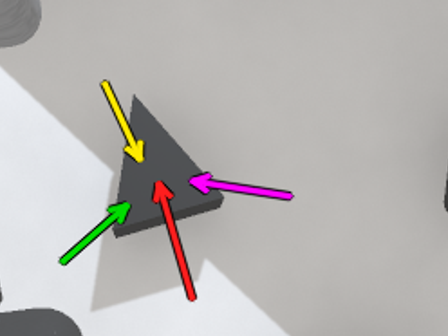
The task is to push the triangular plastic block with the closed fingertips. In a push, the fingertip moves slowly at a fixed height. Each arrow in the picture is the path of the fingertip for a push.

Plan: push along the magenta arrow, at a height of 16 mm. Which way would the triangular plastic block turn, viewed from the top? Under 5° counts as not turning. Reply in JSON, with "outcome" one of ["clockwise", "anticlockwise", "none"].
{"outcome": "clockwise"}
